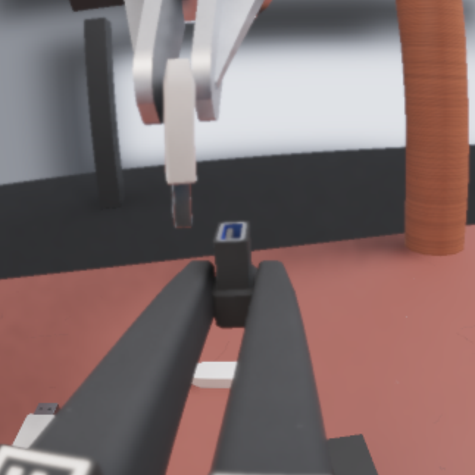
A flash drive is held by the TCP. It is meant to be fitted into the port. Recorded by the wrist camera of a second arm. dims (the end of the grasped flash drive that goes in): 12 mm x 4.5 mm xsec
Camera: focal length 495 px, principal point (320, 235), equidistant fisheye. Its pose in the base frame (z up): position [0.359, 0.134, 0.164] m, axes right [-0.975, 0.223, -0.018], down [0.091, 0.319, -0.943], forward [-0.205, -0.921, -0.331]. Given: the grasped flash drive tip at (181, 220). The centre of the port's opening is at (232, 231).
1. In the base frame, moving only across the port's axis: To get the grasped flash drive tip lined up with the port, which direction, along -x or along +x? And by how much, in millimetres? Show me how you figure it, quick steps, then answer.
Move right ≈ 13.1 mm, along [-1.00, -0.02, -0.01]
Move farther from the camera ≈ -6.2 mm, along [0.02, -1.00, 0.00]
x: 13.1 × -1.0 + -6.2 × 0.02 = -13.2 mm
So: 13.2 mm -x

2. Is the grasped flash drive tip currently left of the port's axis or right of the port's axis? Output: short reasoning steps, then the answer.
Tip at (181, 220), port at (232, 231)
Gap along the axis ≈ 2.1 mm
Pushed straight in, it lands at (182, 228)
Its miss has a component of 49.1 px left
Scale that way ≈ 3.75 px/mm
Offset = 49.1 / 3.75 = 13.1 mm
So: Left

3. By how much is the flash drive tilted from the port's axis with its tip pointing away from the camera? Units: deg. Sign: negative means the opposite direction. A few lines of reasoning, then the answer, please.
If it were straight, the flash drive would be seen about 73° from end-on
It's seen about 72° from end-on
Its rear end leans 73 - 72 = 1° closer to the camera, so its tip points farther from the camera
So: 1

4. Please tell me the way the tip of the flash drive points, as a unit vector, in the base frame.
[0.05, -0.02, -1.00]

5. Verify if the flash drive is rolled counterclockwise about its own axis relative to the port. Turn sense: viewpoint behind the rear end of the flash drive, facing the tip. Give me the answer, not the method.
Yes

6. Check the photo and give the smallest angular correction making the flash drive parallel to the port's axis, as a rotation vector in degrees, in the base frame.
[1, 2, 0]

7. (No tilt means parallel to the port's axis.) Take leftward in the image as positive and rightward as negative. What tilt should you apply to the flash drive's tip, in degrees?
-2°

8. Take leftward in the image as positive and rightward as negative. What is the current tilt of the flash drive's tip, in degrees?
2°

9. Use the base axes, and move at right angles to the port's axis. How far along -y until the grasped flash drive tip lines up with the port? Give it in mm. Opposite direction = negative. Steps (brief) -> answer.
Move right ≈ 13.1 mm, along [-1.00, -0.02, -0.01]
Move farther from the camera ≈ -6.2 mm, along [0.02, -1.00, 0.00]
y: 13.1 × -0.02 + -6.2 × -1.0 = 5.9 mm
So: -5.9

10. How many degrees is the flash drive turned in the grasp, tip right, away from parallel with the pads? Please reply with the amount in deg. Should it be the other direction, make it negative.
-3

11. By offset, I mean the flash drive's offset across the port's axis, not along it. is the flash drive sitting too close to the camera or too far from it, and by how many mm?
too far from the camera, 6.2 mm

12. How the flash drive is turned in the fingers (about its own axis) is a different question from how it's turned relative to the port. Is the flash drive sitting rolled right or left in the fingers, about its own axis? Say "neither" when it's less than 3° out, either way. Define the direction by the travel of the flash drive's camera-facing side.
Right
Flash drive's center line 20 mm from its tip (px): (178, 147)
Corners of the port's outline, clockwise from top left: (224, 224), (243, 223), (240, 239), (220, 239)
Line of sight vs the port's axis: 72°
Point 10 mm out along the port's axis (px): (229, 194)
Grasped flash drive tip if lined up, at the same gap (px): (231, 223)
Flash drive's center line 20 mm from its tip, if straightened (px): (175, 147)
